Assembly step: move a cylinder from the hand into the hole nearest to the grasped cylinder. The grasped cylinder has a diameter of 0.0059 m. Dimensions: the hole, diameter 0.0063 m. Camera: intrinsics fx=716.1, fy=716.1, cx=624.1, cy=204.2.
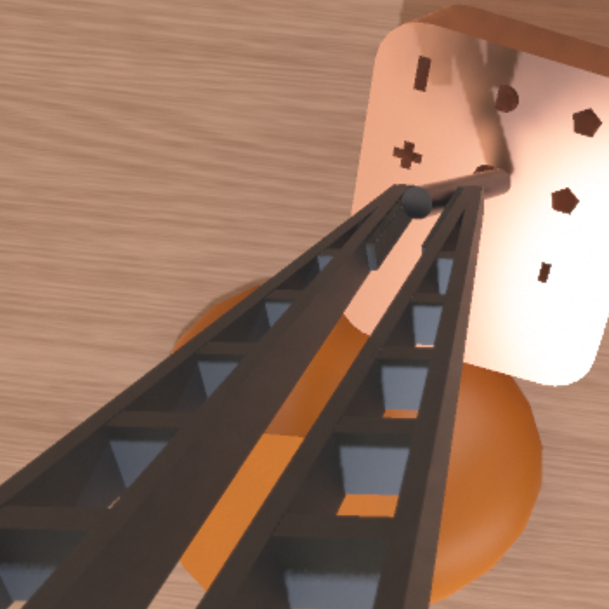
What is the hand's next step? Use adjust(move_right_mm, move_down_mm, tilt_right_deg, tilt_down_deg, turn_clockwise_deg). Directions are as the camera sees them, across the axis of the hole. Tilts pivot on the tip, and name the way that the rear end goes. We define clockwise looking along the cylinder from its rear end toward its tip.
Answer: adjust(-3.5, 0.3, 10, 14, 0)
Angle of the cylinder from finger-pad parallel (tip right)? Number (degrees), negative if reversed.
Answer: 13
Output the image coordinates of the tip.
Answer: (498, 181)
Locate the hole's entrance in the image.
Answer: (486, 178)
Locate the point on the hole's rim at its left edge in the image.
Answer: (472, 178)
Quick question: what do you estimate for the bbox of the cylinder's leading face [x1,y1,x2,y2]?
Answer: [486, 168, 511, 195]
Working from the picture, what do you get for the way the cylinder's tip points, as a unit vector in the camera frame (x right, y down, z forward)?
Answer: [0.24, -0.14, 0.96]
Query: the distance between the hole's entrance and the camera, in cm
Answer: 16.5 cm
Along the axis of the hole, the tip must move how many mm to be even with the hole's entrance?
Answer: 2.9 mm
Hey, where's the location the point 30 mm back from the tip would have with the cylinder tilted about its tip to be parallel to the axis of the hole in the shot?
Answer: (462, 238)
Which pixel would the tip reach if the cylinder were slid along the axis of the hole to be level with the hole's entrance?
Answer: (501, 177)
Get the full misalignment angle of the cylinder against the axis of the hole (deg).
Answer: 17 deg
